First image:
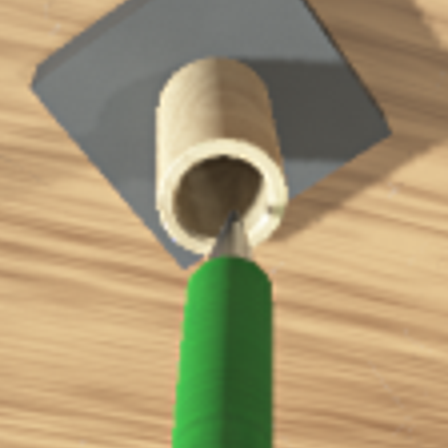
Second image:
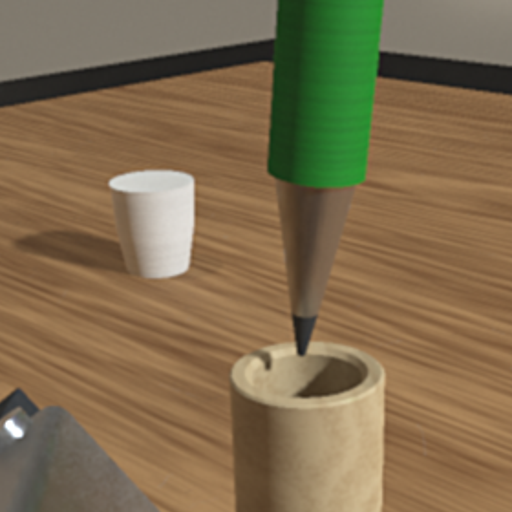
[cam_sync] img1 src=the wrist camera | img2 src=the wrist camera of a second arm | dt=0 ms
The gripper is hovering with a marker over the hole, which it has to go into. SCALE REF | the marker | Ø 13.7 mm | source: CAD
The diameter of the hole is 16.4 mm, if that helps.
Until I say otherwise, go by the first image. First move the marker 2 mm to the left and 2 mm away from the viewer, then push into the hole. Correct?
No. That move goes the wrong way. Tilt the marker's back end 5° to the right, pivoting on its leading end. Move the marker 2 mm to the left and 2 mm toward the viewer. Then guide it straight in.
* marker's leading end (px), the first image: (234, 213)
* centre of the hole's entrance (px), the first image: (223, 200)
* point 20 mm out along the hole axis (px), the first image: (228, 251)
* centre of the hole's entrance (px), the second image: (306, 371)
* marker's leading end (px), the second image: (301, 354)
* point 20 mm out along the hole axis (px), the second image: (305, 240)
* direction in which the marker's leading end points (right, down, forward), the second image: [-0.07, 0.89, 0.45]
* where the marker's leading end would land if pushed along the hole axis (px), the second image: (301, 363)
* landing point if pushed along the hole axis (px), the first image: (234, 210)
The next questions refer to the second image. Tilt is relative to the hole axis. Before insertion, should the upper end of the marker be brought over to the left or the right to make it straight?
left
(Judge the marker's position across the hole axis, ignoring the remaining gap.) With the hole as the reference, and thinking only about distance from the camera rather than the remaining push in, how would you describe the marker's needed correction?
Closer to the camera
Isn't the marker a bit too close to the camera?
No
